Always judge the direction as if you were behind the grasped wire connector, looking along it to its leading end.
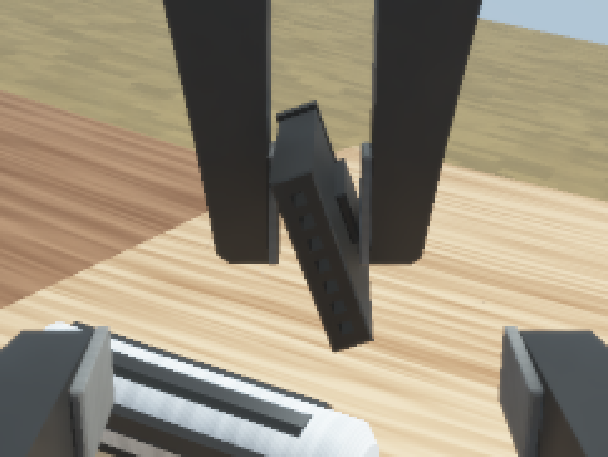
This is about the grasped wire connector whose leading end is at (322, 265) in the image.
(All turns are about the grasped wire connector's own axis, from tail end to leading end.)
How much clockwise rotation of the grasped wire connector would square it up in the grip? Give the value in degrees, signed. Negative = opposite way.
-20
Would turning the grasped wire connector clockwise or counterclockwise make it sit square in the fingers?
Counterclockwise
